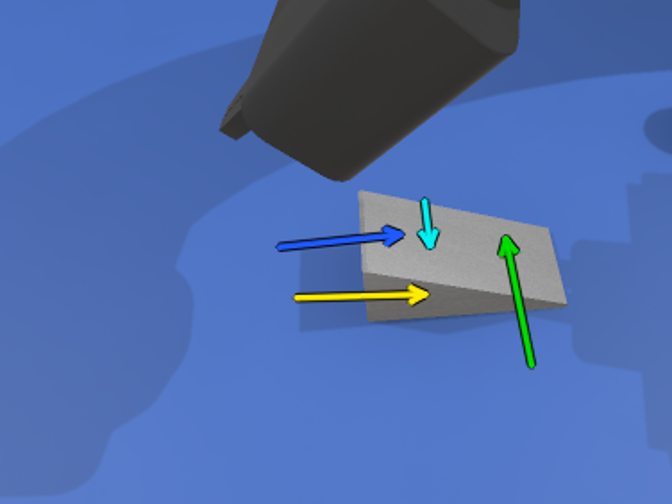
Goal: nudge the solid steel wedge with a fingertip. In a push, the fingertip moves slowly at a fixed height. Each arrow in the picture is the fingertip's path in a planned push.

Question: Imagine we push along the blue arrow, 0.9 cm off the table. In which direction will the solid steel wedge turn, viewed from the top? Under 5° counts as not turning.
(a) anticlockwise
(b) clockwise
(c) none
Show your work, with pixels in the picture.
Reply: The push goes from (279, 247) to (400, 234).
In the picture, it goes mostly right.
The center of mass is at (434, 260). Projected to the push's height, it's at (434, 266).
The push's line passes above the center of mass.
Pushing right, above the center of mass, turns it clockwise.
Answer: b
